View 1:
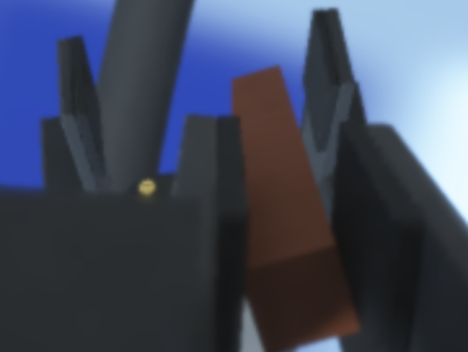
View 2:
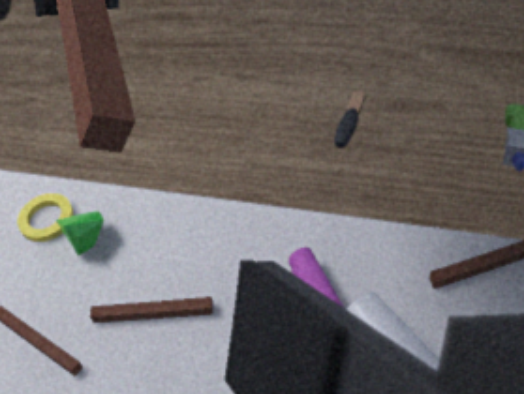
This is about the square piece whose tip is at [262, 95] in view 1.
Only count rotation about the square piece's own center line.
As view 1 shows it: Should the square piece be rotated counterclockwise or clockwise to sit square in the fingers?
clockwise
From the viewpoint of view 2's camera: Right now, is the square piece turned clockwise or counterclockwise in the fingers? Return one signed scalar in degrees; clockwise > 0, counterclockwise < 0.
+20
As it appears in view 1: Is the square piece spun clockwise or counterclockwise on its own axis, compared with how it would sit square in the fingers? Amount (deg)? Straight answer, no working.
counterclockwise, 20°
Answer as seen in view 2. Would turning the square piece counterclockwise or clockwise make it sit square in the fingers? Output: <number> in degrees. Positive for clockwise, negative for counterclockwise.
-20
